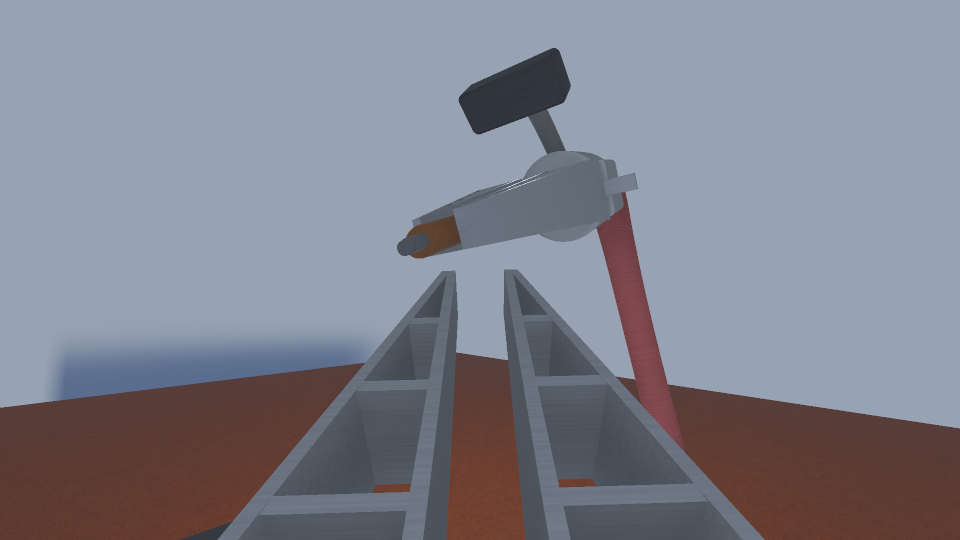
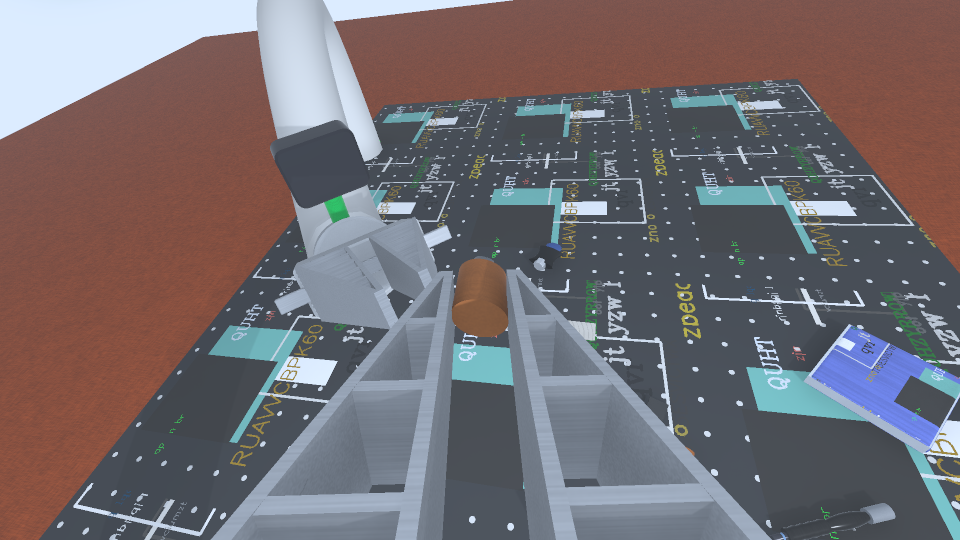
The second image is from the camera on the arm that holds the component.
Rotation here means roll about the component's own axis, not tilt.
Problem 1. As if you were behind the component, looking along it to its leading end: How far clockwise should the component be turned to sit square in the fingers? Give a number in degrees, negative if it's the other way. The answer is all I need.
-18
